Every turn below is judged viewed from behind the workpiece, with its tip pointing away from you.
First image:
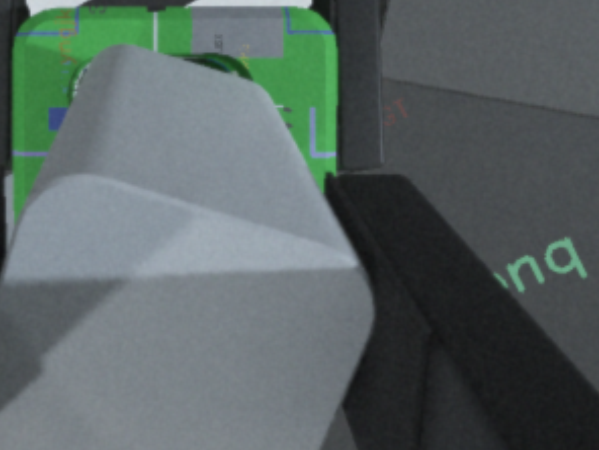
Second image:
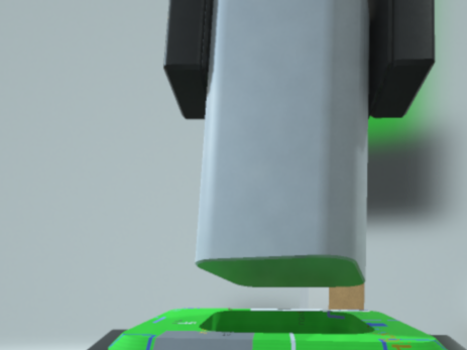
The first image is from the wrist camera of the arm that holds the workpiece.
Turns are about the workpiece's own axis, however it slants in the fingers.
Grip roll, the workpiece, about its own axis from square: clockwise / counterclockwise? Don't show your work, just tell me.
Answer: clockwise
